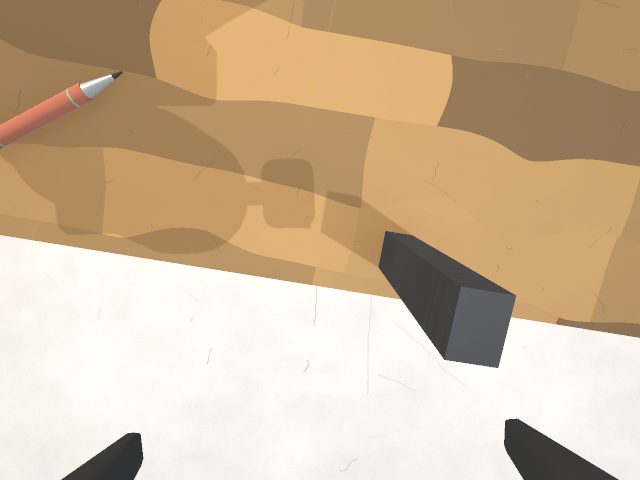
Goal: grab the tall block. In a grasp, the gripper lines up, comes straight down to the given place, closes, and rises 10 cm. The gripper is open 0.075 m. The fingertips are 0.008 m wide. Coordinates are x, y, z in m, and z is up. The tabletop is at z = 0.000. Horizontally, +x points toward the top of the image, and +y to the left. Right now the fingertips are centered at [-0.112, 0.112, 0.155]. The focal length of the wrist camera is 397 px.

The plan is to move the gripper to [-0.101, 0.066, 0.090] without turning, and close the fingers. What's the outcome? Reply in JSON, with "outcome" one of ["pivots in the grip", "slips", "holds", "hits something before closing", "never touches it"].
{"outcome": "holds"}

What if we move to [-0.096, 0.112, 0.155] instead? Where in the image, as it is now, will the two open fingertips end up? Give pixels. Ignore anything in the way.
[136, 371] and [510, 358]

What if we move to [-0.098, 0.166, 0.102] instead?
[41, 303] and [268, 295]

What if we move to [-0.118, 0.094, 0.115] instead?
[257, 378] and [500, 369]

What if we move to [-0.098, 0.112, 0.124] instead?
[186, 324] and [455, 315]

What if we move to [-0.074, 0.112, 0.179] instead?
[40, 310] and [613, 290]

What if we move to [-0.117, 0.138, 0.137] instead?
[68, 420] and [368, 409]
